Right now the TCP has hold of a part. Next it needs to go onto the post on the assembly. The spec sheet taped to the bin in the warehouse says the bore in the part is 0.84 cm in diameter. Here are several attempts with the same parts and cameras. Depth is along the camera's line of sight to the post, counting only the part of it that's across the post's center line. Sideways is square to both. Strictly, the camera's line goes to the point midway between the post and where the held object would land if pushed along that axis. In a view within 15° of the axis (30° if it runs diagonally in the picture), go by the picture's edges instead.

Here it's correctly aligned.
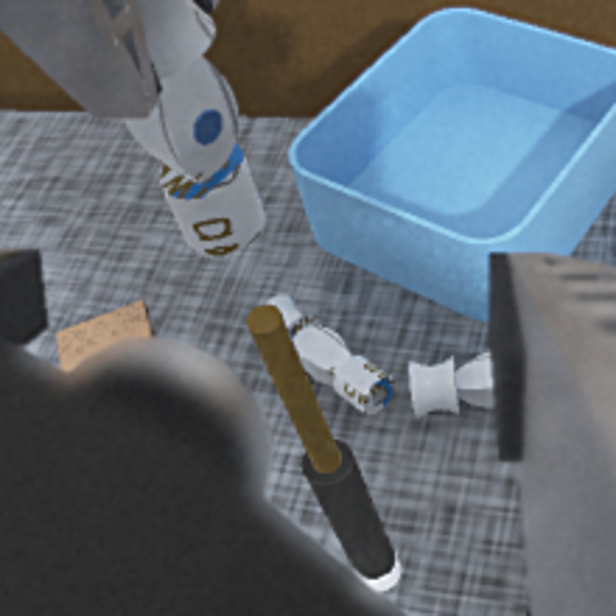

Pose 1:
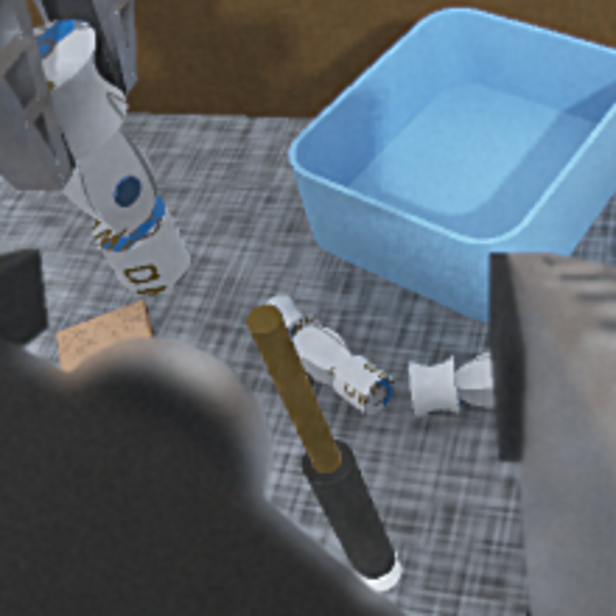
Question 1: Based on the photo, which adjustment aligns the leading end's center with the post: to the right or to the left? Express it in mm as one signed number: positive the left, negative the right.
-16.7
